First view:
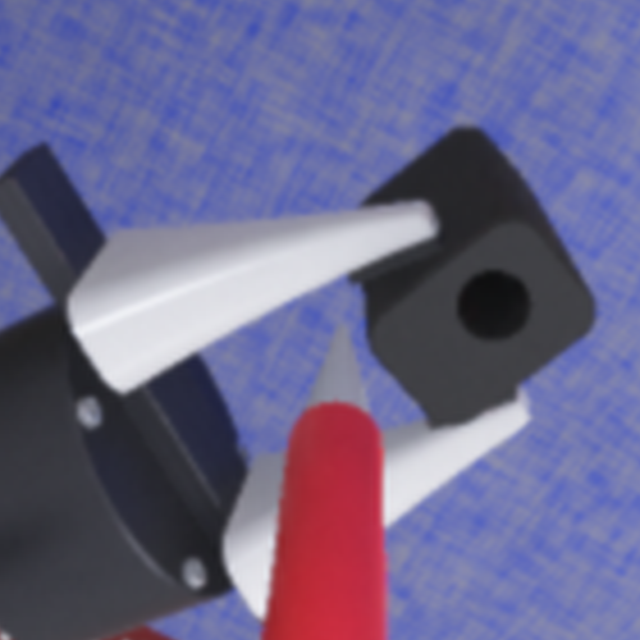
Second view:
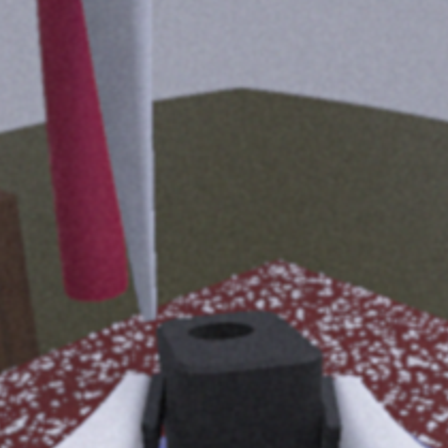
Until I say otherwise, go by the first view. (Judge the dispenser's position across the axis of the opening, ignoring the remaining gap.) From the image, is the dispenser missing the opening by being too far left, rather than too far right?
Yes
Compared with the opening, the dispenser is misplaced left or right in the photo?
Left
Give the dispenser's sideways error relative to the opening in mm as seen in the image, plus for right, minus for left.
-23.3 mm
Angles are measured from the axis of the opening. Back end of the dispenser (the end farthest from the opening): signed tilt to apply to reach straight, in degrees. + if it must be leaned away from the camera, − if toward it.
2°
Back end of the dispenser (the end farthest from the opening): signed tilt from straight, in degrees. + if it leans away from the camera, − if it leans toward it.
-2°
